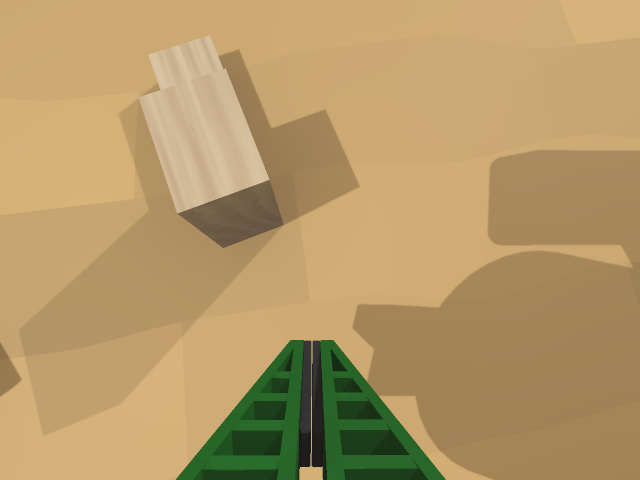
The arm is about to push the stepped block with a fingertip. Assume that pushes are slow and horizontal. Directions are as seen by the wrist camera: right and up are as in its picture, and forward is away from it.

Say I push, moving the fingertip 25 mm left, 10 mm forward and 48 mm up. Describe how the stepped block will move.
It slides along with almost no turn.

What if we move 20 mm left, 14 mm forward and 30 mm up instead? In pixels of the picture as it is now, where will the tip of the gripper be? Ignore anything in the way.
[250, 245]
